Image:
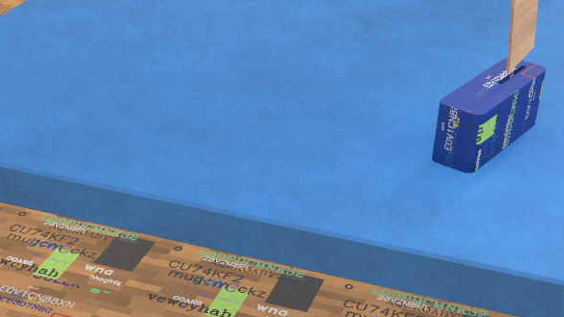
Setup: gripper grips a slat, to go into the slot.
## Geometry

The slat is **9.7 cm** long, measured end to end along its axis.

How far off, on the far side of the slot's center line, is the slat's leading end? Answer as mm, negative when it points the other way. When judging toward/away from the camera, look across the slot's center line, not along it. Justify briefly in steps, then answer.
Tip at (520, 59), slot at (512, 74)
Gap along the axis ≈ 7.0 mm
Pushed straight in, it lands at (518, 69)
Its miss has a component of 5.8 px further from the camera
Scale that way ≈ 0.58 px/mm
Offset = 5.8 / 0.58 = 10.0 mm
Final answer: 10.0

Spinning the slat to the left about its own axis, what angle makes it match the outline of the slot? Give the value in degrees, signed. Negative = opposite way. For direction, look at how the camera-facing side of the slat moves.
1

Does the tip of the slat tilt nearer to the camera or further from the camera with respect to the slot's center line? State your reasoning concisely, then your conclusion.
Tip at (520, 59)
30 mm back along its center line: (523, 19)
If it were straight, that would be at (528, 16)
The difference has a component of 2.9 px nearer to the camera
At about 0.53 px/mm, that's 2.9 / 0.53 = 5.5 mm
Its tail end leans asin(5.5 / 30) = 11° that way, so its tip points further from the camera
Final answer: Further

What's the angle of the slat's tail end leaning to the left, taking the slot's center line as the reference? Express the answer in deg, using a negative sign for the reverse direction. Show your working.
Tip at (520, 59)
30 mm back along its center line: (523, 19)
If it were straight, that would be at (528, 16)
The difference has a component of 4.1 px to the left
At about 1.58 px/mm, that's 4.1 / 1.58 = 2.6 mm
Its tail end leans asin(2.6 / 30) = 5° that way, so its tip points to the right
Final answer: 5

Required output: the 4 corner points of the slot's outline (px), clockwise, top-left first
(496, 82), (522, 65), (526, 66), (501, 84)

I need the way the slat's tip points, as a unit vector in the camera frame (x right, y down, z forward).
[0.11, 0.72, 0.69]

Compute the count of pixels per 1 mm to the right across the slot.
1.5

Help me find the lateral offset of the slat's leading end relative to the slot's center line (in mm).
10.6 mm
